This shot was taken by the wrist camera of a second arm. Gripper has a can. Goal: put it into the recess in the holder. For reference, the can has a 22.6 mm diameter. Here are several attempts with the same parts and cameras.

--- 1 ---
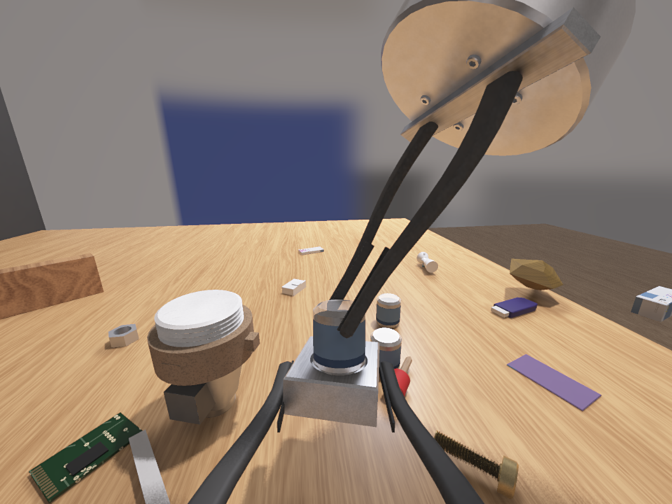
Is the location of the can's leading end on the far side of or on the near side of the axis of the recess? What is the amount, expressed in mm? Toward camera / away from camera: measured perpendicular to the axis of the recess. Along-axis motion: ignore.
near side, 6.1 mm
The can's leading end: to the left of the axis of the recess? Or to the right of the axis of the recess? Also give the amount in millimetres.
right, 0.2 mm
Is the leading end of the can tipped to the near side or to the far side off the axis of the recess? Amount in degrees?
near side, 2.3°
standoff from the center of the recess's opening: 0.6 mm

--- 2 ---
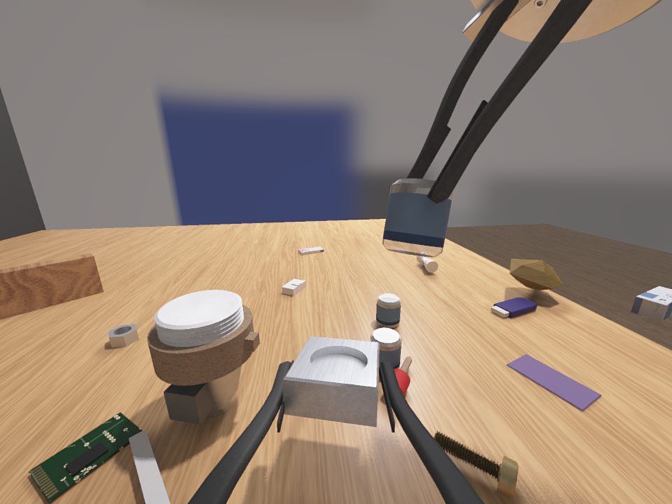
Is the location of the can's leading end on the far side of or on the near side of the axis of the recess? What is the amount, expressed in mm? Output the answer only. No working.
near side, 10.9 mm
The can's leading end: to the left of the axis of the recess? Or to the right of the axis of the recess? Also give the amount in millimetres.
right, 27.9 mm
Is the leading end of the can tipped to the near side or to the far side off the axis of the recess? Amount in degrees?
near side, 2.2°
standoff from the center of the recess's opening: 51.2 mm
